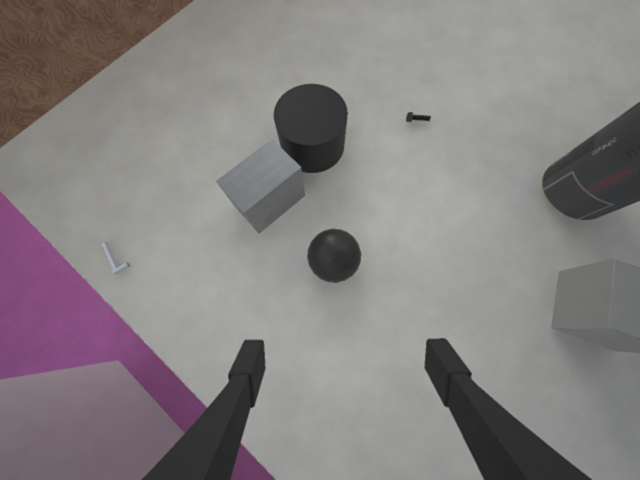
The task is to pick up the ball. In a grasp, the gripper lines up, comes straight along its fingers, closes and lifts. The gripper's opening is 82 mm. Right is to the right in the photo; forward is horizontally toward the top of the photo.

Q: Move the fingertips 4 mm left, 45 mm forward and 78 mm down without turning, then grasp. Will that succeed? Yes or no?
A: No

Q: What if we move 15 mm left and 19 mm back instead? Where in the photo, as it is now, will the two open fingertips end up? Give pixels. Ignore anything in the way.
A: (232, 394) and (398, 394)

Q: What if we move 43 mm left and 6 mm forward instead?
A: (184, 343) and (341, 342)

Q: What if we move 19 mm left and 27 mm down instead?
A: (242, 350) and (377, 349)
